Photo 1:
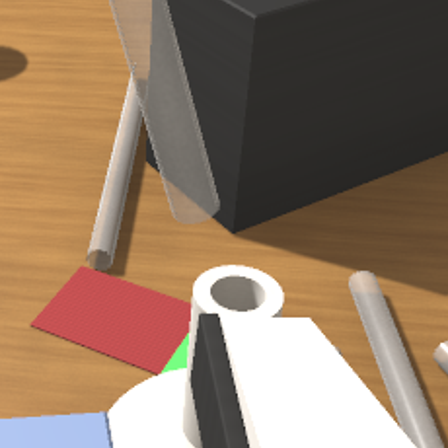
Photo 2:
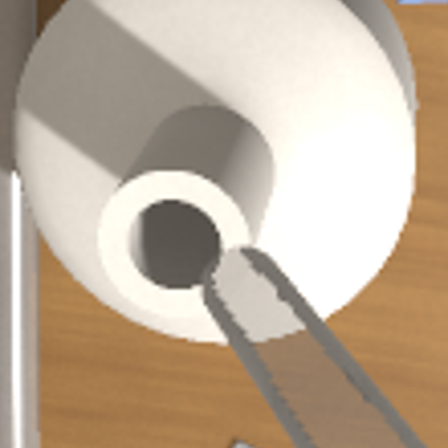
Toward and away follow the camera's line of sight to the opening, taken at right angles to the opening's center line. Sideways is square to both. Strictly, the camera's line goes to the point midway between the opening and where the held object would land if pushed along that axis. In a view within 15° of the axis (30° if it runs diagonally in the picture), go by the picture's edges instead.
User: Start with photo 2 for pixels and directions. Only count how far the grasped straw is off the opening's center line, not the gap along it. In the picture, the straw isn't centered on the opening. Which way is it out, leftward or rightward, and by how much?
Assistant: Rightward, 7 mm
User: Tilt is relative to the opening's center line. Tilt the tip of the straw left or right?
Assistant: Right
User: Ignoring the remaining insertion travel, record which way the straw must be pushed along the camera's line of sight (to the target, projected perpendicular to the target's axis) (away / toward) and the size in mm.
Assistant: Away, 4 mm
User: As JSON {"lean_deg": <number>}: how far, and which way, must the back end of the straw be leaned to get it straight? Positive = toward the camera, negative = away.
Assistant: {"lean_deg": -7}
